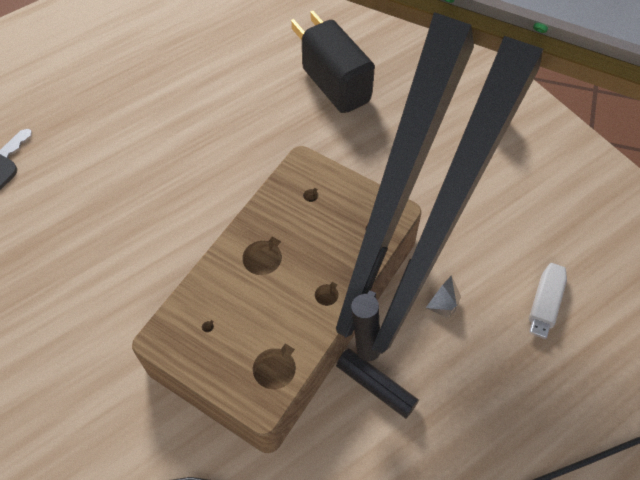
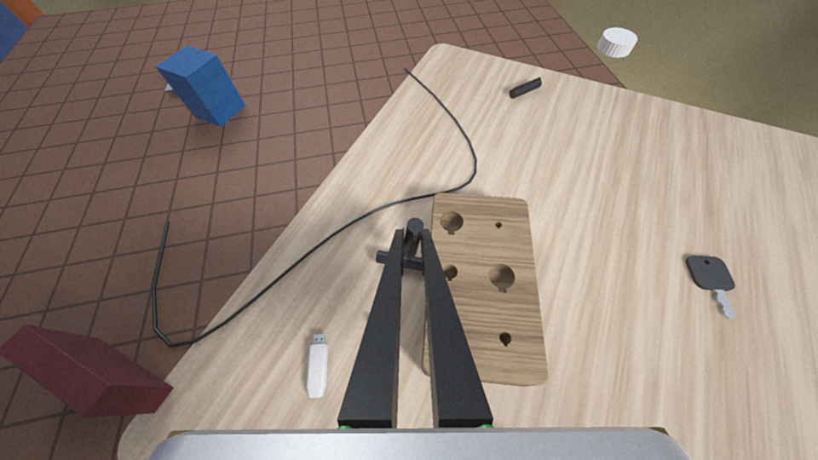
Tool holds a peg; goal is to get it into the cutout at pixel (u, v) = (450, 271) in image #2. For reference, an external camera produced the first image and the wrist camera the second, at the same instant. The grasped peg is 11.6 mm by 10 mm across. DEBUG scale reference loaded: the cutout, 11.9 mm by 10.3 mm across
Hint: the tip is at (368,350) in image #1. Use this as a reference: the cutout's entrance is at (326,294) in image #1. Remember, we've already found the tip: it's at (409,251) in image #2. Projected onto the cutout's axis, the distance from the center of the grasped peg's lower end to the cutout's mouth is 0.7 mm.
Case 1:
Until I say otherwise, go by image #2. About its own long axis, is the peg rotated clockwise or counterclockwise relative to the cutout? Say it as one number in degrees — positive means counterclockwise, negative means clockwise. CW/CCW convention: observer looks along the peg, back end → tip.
6
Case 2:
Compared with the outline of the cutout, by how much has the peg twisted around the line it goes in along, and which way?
Anticlockwise, 6°.
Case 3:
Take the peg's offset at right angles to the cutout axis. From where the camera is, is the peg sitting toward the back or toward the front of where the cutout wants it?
back
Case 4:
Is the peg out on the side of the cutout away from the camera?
Yes
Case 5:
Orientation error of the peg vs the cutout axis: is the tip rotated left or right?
left
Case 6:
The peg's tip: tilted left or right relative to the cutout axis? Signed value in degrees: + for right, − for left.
-6
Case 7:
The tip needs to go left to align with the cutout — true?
no
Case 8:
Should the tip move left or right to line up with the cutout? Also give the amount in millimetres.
right, 28.7 mm
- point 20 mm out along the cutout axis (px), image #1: (326,273)
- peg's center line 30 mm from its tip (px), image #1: (365,315)
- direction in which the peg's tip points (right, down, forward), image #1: [0.09, 0.56, 0.82]
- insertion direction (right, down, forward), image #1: [0.01, 0.51, 0.86]
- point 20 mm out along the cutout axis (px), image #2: (453,259)
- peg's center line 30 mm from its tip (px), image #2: (414,230)
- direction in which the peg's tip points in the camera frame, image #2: [-0.09, 0.47, 0.88]
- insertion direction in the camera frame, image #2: [0.02, 0.49, 0.87]
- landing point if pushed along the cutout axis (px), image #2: (409,251)
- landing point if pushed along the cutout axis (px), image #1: (368,350)
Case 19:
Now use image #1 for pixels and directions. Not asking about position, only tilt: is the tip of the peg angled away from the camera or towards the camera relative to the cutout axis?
towards
